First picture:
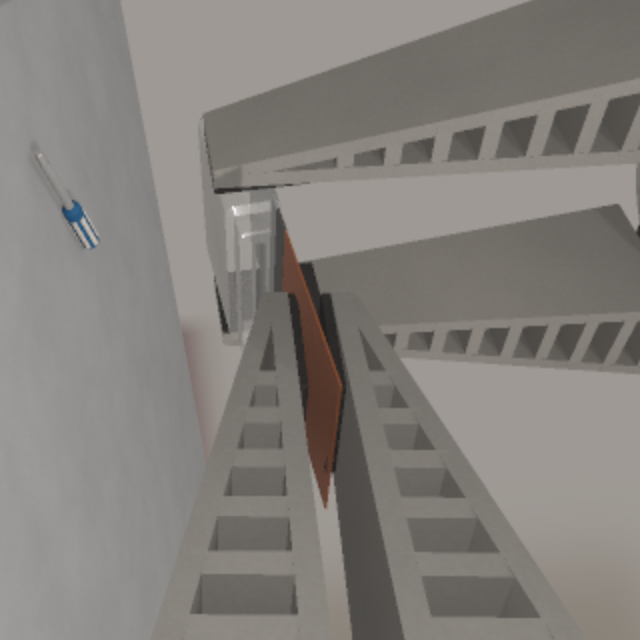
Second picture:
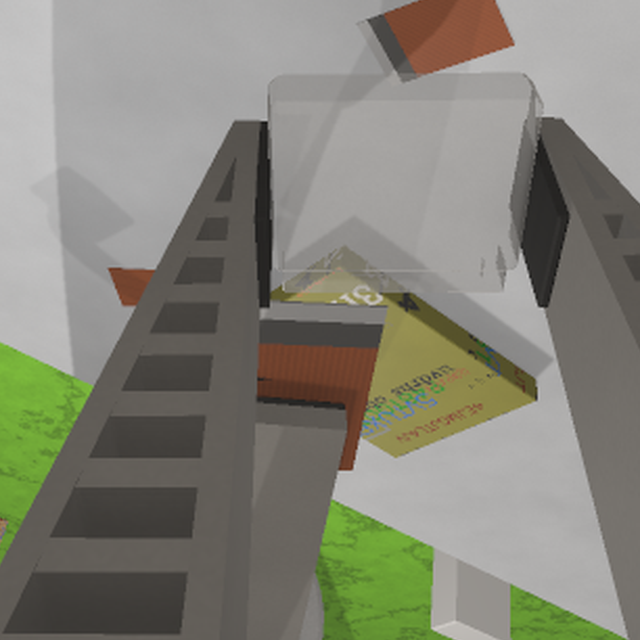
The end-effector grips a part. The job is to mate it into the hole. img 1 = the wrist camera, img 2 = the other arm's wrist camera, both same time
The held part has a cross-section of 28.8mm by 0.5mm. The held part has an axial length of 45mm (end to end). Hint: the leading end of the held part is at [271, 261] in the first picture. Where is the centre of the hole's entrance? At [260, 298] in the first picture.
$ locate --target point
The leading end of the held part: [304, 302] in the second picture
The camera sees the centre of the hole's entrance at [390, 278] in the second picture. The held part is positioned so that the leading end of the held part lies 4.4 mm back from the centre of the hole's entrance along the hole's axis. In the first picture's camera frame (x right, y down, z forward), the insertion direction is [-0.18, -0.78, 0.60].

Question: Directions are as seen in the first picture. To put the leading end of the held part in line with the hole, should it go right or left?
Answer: left
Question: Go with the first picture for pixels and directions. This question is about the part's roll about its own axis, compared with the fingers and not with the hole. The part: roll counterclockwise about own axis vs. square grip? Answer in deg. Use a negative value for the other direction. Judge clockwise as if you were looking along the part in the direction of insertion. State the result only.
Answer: +1
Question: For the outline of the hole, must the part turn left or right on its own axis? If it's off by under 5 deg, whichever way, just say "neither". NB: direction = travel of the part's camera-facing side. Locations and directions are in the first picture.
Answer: neither
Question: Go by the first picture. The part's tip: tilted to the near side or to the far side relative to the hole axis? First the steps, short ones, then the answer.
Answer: If it were straight, the part would be seen about 47° from end-on
It's seen about 40° from end-on
Its rear end leans 47 - 40 = 7° to the near side, so its tip points to the far side
Answer: far side
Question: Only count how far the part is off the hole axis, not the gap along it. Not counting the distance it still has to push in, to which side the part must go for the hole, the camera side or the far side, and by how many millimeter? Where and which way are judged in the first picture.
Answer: To the far side, 14.1 mm.
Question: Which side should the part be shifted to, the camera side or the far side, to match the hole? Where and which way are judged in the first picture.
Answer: The far side, 14.1 mm.
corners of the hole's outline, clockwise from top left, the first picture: [256, 245], [265, 243], [264, 345], [257, 346]
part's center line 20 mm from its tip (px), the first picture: [295, 335]
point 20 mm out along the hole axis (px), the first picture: [284, 376]
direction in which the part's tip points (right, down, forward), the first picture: [-0.14, -0.72, 0.68]
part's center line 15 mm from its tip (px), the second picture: [295, 363]
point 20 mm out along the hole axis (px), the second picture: [385, 364]
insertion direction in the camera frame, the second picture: [-0.02, -0.82, -0.57]
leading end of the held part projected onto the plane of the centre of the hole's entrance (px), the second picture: [303, 283]
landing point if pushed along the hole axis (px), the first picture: [265, 244]
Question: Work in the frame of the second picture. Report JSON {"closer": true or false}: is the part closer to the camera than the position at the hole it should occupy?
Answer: {"closer": true}
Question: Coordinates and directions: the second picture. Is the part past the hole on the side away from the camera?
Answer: No
